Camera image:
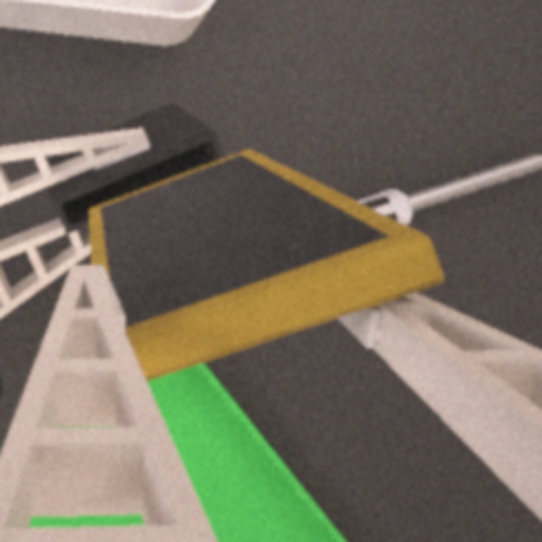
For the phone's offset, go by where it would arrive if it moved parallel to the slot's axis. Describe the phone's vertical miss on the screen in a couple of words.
Too far up

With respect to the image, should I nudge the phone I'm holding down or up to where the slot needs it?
down

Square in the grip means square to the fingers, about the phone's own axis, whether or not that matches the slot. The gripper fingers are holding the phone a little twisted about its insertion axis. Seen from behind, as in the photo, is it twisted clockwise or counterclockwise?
Counterclockwise

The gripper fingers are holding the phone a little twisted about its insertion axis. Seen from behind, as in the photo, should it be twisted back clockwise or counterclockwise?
Clockwise

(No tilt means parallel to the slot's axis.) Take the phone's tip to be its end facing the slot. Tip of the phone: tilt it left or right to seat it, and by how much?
Left by 8°

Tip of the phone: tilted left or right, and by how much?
Right by 8°

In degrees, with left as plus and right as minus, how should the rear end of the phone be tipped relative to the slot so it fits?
-8°

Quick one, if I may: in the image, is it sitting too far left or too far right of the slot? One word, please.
right

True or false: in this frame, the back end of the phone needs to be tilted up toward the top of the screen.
False
